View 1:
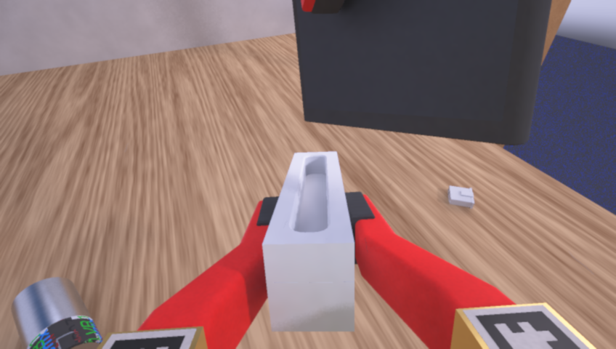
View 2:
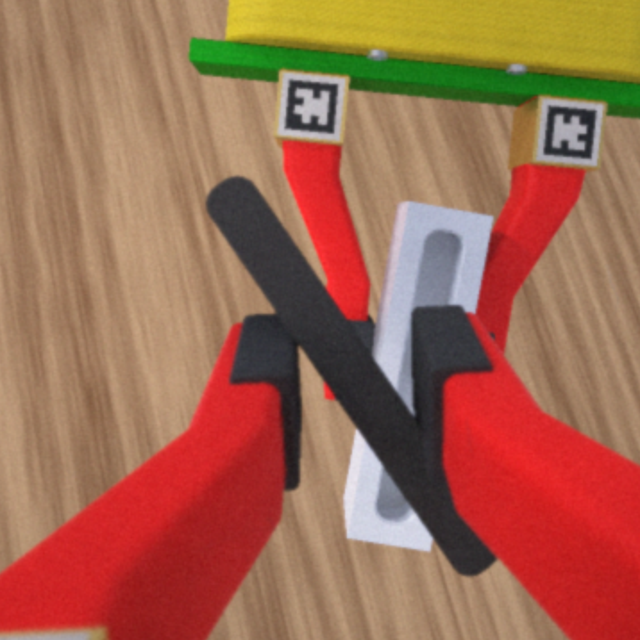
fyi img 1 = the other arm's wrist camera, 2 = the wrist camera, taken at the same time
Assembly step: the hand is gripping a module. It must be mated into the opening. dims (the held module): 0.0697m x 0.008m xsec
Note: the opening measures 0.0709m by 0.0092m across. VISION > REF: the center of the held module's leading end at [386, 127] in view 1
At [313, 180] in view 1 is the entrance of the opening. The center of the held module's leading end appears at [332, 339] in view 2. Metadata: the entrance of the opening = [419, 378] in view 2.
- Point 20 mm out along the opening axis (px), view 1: [310, 123]
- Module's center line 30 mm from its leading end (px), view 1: [386, 14]
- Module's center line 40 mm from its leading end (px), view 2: [351, 372]
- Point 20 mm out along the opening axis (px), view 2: [432, 399]
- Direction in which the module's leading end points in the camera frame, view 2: [-0.08, -0.01, 1.00]
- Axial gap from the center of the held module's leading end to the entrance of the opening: 19.3 mm
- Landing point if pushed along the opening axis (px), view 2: [330, 325]
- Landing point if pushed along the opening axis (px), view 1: [384, 188]

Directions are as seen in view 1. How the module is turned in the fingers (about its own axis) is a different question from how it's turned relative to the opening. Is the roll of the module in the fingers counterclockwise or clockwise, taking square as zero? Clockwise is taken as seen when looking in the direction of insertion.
Counterclockwise

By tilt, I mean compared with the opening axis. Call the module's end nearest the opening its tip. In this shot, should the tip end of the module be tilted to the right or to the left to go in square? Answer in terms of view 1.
It should be tilted to the left.

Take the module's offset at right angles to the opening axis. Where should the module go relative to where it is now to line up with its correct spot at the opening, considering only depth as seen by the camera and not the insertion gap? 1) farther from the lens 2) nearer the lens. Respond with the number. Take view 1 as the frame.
1

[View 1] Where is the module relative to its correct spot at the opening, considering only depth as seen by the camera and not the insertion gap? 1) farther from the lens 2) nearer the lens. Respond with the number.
2

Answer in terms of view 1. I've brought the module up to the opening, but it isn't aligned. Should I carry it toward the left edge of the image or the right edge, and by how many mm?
The left edge, 23.7 mm

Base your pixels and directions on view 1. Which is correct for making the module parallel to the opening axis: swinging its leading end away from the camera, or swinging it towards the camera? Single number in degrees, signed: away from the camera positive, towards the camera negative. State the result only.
-3

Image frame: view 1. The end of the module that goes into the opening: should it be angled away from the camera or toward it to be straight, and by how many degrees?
Toward the camera, 3°

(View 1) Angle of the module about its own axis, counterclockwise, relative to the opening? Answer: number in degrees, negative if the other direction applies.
44

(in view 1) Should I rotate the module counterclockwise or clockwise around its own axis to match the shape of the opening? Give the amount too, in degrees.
Clockwise, 44°

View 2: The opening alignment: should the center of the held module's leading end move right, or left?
Right

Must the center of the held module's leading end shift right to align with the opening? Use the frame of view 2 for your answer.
Yes
